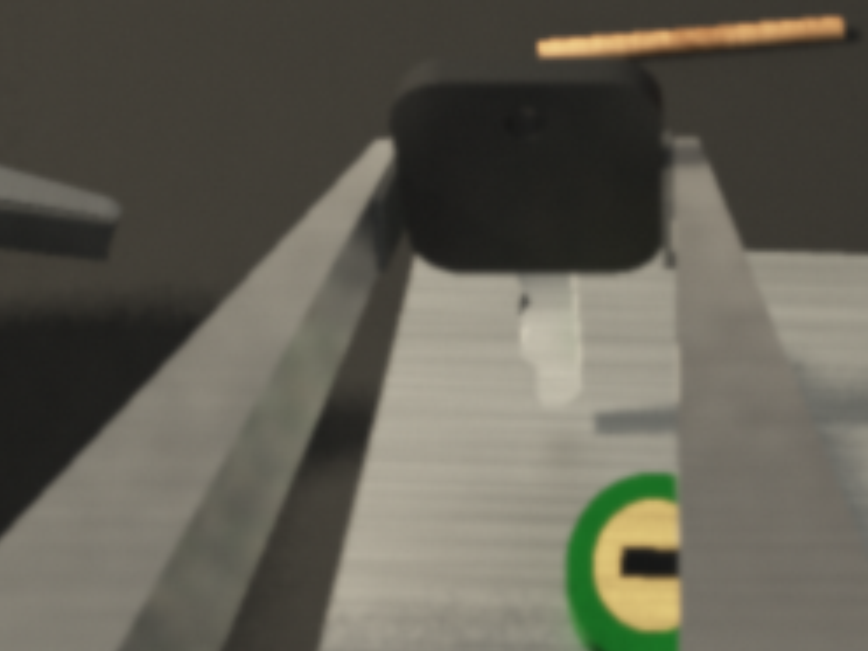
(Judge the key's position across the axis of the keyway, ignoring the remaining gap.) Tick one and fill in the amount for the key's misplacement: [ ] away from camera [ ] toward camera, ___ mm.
Away from camera, 18 mm

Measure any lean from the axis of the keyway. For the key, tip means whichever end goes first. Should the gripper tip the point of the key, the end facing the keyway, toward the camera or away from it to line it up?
Away from it

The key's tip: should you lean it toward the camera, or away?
away

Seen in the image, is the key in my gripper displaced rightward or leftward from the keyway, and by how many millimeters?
Leftward, 11 mm
